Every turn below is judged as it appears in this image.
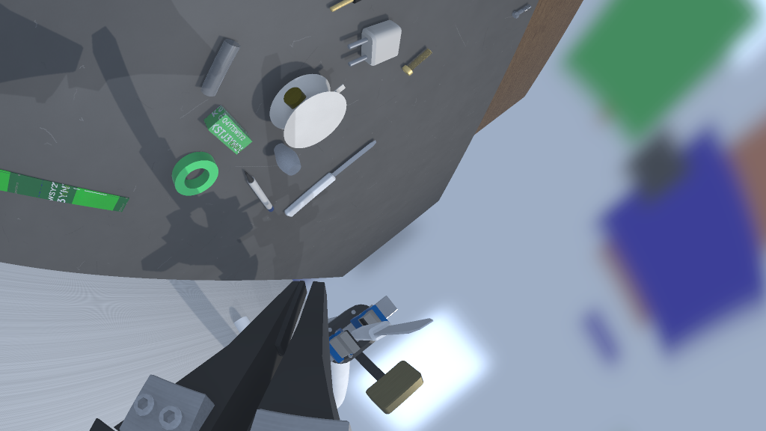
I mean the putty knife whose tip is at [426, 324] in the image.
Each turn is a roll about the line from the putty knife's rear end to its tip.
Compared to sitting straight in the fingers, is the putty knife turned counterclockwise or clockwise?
Clockwise
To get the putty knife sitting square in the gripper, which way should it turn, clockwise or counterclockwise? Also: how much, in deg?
Counterclockwise, 11°
